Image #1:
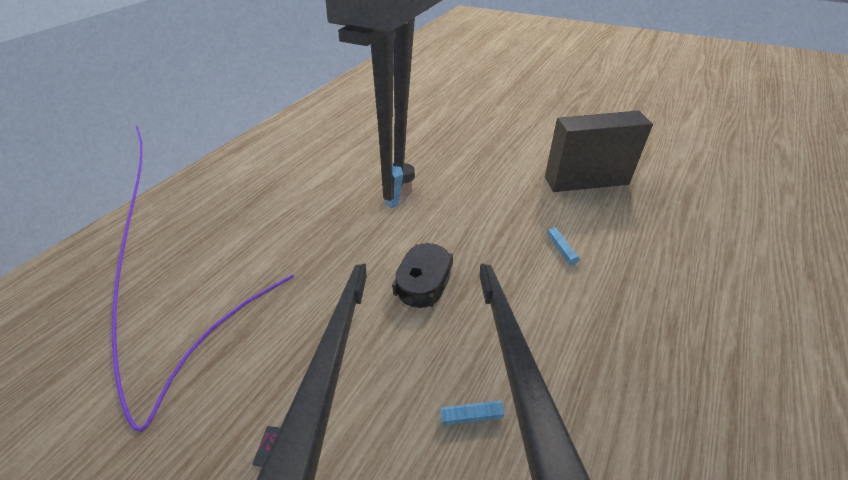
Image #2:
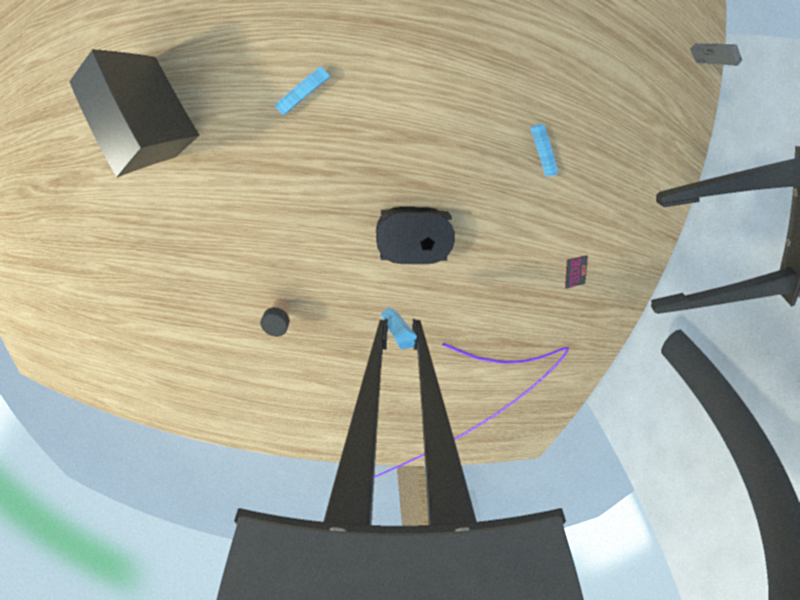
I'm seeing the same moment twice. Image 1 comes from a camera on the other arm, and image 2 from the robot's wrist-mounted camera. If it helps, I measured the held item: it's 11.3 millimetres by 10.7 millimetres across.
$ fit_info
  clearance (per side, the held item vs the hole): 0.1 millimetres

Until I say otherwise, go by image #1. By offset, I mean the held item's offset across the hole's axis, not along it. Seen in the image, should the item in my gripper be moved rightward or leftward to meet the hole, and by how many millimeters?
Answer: Rightward, 14.3 mm
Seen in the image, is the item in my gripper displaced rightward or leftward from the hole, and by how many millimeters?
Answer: Leftward, 14.3 mm
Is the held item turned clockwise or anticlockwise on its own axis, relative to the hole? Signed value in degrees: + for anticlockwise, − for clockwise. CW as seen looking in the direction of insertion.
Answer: 2.1
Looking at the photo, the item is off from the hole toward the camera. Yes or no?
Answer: No
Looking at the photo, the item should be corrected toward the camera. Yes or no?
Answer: Yes
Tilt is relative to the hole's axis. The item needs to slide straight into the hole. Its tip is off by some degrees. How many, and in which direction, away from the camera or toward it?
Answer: 15.9 degrees, away from the camera.
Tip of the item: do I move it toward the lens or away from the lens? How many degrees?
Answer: Toward the lens, 15.9°
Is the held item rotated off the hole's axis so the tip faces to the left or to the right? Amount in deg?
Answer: Left, 8.3°
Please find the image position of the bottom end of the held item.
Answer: (392, 202)
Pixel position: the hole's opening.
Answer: (415, 272)
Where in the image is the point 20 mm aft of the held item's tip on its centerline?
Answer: (393, 188)
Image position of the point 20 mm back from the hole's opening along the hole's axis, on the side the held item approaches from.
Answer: (414, 256)
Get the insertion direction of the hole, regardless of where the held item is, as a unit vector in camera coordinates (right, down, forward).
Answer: [0.04, 0.71, 0.70]
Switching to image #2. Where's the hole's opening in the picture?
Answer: (427, 244)
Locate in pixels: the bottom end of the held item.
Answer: (389, 315)
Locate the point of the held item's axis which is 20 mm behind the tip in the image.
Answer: (396, 326)
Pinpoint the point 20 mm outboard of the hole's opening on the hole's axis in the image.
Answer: (432, 255)
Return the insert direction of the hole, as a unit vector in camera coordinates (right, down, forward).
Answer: [-0.08, -0.53, 0.84]
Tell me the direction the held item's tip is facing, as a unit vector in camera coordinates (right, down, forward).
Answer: [-0.26, -0.29, 0.92]
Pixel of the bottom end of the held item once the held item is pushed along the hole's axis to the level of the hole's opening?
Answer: (386, 282)
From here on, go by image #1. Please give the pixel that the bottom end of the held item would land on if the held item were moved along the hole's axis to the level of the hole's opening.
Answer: (396, 240)
